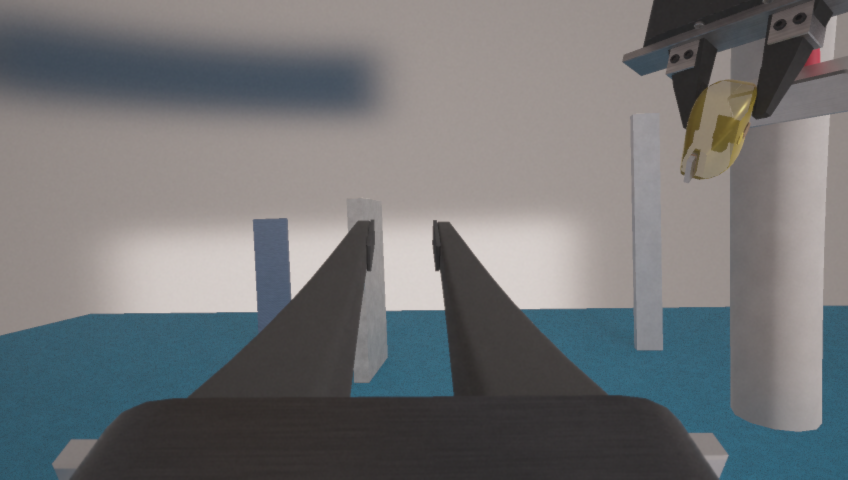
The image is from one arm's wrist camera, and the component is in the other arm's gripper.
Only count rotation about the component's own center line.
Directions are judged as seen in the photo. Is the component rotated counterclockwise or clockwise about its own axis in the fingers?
clockwise
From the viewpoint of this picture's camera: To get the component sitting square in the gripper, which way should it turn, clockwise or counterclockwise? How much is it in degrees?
29° counterclockwise
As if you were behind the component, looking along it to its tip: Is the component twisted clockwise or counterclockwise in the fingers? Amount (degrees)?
29° counterclockwise
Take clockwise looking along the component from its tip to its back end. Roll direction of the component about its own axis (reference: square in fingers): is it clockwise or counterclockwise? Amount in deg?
29° clockwise
